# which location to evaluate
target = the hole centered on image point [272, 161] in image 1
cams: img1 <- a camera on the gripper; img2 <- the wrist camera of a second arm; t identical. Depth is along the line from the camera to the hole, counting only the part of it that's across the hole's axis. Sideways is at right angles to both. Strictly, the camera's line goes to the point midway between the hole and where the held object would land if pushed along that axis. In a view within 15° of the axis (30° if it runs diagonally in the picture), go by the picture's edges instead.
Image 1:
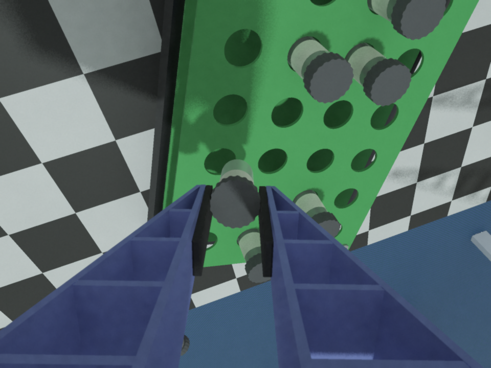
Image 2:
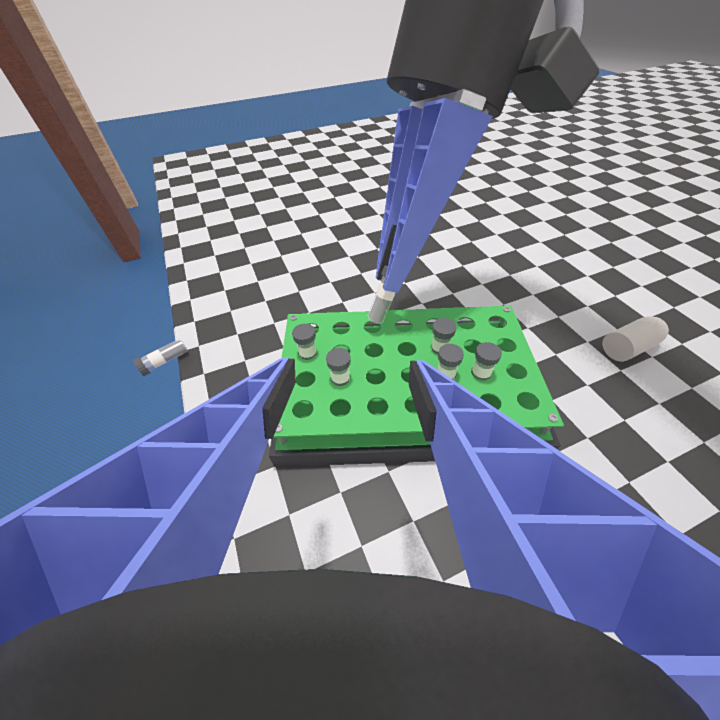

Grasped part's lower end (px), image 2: (374, 320)
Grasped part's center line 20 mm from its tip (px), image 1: (236, 186)
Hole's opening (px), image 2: (374, 350)
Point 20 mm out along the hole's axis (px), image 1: (288, 188)
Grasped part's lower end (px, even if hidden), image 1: (237, 174)
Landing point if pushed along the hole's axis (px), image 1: (230, 158)
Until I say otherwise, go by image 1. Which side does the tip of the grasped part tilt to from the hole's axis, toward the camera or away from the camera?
Away
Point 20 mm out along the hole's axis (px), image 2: (373, 332)
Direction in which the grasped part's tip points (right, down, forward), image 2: [-0.34, 0.83, 0.44]
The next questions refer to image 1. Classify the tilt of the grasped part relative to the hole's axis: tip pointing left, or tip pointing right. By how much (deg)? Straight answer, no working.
4° right
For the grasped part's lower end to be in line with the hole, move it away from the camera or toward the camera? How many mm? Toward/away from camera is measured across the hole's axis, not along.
13.6 mm away
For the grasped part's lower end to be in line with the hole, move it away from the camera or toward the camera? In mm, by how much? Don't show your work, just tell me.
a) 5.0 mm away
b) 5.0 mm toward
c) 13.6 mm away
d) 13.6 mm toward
c
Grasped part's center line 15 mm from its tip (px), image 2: (381, 303)
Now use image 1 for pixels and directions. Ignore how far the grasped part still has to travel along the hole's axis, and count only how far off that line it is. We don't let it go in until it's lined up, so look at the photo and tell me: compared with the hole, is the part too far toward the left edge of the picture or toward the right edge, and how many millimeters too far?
Toward the left edge, 16.8 mm
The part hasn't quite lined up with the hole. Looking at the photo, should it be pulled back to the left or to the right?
It should be pulled back to the right.
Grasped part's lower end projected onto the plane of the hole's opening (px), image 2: (374, 330)
